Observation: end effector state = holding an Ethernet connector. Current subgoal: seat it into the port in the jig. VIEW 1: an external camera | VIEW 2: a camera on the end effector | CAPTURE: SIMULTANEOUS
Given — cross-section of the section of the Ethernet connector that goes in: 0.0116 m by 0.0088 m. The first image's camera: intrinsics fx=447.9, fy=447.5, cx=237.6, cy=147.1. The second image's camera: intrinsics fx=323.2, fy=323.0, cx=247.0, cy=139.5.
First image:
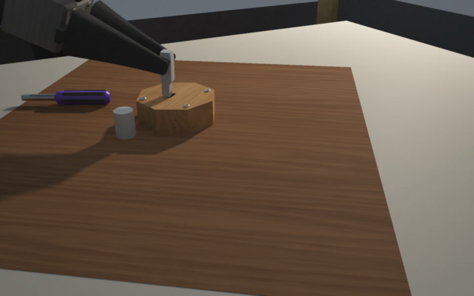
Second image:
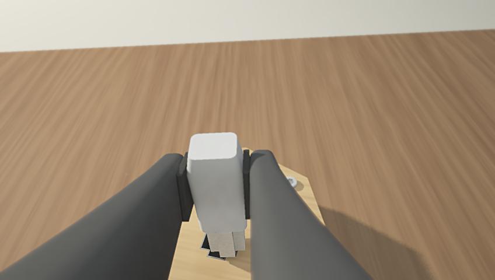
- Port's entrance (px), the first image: [169, 95]
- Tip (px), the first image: [168, 94]
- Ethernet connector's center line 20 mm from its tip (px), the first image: [167, 76]
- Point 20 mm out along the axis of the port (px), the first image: [168, 76]
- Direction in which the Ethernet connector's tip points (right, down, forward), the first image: [-0.04, 0.88, 0.47]
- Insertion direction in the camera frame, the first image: [0.00, 0.89, 0.47]
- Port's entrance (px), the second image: [221, 241]
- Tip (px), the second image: [228, 242]
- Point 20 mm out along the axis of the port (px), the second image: [214, 209]
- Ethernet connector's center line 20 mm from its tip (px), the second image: [222, 207]
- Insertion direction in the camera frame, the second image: [0.04, 0.72, 0.69]
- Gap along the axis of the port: 1.3 mm
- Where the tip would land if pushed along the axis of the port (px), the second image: [228, 244]
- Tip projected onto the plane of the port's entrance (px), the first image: [168, 96]
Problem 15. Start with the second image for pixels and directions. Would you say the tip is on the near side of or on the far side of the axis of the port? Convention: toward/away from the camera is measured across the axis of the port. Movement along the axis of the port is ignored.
Near side
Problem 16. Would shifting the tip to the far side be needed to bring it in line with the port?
Yes
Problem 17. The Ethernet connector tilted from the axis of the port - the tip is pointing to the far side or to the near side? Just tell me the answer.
Near side
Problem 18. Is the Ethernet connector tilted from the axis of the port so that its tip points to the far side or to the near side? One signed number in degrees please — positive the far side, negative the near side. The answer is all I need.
-2
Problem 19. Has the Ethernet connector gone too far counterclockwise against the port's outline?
Yes
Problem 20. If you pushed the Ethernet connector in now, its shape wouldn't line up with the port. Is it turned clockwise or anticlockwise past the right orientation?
It's turned anticlockwise past it.
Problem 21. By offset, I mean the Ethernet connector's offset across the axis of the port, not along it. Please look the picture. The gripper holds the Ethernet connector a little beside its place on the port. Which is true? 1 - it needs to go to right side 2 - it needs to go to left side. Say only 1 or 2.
2
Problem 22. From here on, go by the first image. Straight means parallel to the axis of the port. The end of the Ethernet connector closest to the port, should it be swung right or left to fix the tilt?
It should be swung right.
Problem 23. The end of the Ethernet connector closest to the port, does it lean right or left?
It leans left.
